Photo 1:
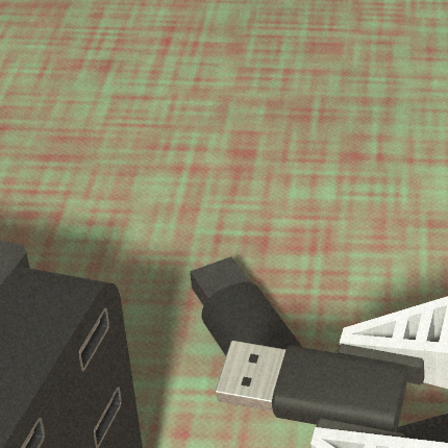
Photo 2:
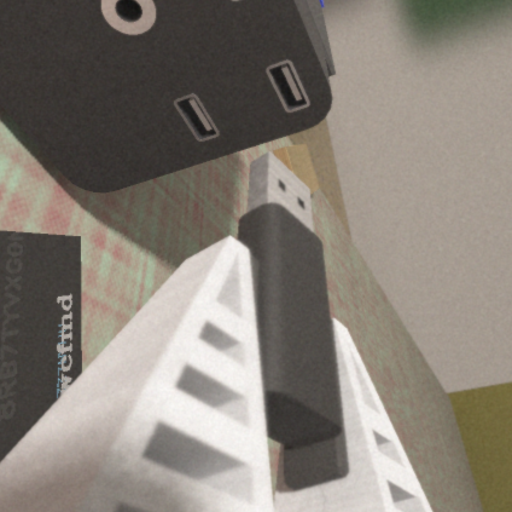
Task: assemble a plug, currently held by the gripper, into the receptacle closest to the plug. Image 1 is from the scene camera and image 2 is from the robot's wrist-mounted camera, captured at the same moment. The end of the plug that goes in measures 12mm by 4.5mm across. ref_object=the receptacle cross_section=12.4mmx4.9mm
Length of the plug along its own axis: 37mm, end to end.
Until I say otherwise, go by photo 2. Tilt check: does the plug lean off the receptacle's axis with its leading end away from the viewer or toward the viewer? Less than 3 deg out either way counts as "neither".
neither
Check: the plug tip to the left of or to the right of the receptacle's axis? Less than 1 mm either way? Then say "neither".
left
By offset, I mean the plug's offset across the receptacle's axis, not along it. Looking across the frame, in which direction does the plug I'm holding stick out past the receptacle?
To the left.
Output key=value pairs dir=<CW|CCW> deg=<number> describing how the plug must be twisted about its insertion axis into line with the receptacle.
dir=CW deg=16
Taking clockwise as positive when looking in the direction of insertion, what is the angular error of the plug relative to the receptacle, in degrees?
-16°
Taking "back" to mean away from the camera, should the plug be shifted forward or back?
forward
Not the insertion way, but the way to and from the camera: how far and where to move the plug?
0.8 mm closer to the camera
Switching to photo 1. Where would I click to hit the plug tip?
[224, 370]
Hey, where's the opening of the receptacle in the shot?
[94, 339]
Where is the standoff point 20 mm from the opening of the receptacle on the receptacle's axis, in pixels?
[186, 356]
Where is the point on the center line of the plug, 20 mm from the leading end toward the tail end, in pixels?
[319, 387]
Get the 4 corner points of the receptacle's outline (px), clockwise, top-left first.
[105, 310], [107, 326], [83, 368], [80, 351]
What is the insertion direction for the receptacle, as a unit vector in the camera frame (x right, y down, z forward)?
[-0.97, -0.15, 0.17]
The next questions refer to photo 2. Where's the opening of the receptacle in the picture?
[288, 87]
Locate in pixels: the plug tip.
[280, 175]
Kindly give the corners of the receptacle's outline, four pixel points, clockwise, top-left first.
[268, 69], [288, 62], [307, 104], [288, 110]
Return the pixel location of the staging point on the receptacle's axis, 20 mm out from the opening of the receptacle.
[290, 143]
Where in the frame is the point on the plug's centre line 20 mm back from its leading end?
[282, 279]
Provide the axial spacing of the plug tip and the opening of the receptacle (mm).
28.0
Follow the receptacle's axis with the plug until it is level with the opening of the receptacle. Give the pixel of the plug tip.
[280, 90]
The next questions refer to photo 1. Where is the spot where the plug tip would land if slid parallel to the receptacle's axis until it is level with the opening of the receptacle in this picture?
[95, 345]
